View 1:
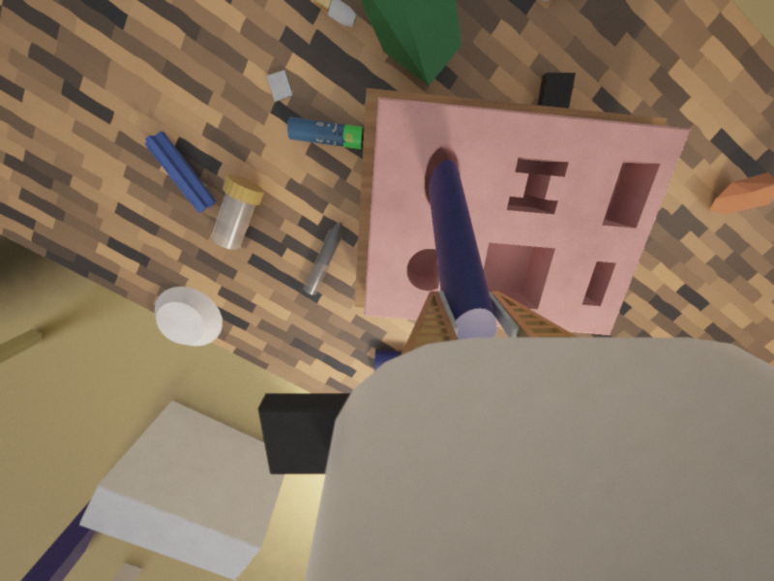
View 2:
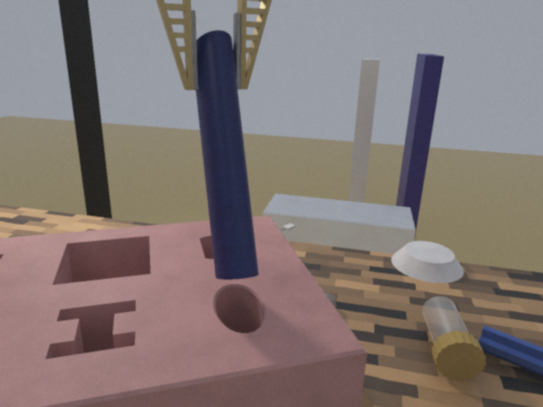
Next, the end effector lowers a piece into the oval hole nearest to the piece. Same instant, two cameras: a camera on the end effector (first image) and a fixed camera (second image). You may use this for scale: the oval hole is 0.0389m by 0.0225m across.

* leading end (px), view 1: (444, 187)
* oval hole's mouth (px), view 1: (441, 177)
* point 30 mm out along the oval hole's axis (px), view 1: (449, 180)
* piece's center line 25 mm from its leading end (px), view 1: (448, 210)
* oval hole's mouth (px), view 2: (239, 306)
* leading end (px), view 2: (236, 275)
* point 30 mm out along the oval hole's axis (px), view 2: (239, 250)
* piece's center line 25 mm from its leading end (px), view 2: (231, 224)
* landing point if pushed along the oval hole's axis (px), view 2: (236, 300)
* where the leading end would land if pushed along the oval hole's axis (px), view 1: (440, 185)
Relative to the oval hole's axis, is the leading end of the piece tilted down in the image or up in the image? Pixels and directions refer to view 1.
up
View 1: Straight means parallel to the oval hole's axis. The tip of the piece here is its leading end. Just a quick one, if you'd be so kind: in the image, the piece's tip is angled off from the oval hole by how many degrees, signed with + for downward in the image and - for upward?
-26°
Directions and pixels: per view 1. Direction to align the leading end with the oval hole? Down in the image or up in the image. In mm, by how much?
5 mm up
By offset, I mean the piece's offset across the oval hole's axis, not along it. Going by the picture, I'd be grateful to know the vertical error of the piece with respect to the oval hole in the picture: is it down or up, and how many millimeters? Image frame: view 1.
Down, 5 mm
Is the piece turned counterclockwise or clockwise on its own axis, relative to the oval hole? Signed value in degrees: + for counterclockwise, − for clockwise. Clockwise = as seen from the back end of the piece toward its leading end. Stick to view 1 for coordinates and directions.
+5
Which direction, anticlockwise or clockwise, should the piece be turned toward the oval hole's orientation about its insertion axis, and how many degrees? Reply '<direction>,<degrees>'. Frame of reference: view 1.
clockwise,5
